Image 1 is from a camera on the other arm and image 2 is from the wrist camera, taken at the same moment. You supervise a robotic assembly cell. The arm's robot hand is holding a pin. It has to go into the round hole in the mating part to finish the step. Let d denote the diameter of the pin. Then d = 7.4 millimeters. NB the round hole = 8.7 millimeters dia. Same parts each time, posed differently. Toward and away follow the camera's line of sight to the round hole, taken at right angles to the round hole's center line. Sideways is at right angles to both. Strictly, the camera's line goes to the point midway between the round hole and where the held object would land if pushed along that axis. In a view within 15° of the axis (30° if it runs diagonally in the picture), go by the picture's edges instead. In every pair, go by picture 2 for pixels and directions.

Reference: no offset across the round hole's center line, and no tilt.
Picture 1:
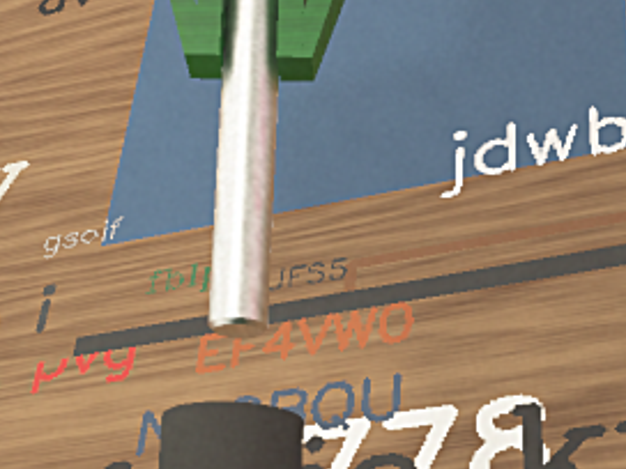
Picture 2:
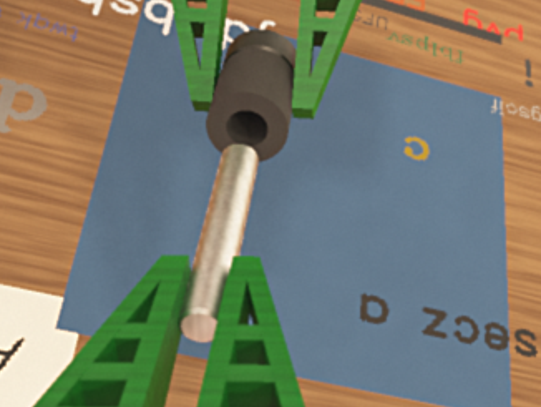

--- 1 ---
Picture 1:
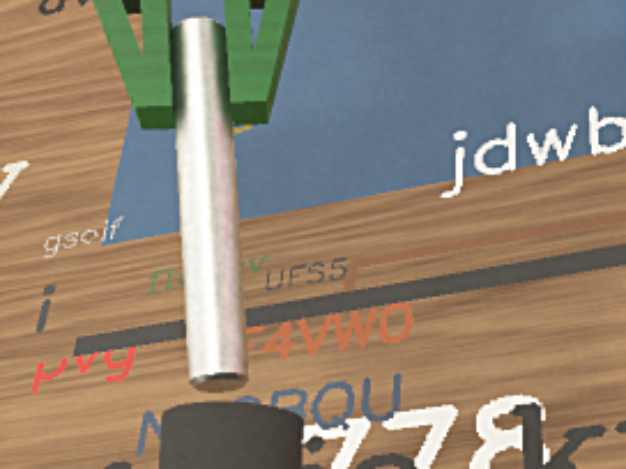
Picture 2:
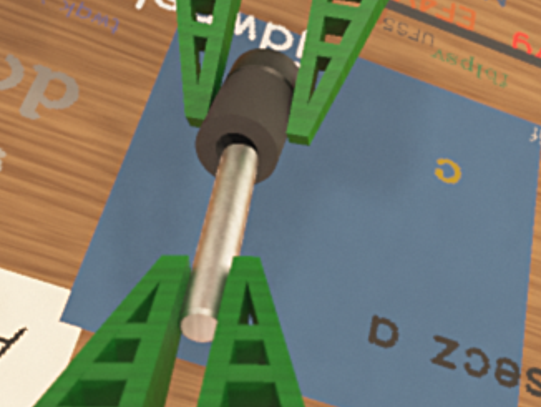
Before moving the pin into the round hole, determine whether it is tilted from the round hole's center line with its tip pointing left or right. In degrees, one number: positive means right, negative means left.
-6

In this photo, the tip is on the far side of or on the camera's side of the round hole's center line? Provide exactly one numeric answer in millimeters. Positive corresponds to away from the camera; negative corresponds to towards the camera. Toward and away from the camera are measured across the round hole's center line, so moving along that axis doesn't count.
-1.6

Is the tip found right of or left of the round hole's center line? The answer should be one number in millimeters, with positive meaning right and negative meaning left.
1.2
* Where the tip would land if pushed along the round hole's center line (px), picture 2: x=244, y=147
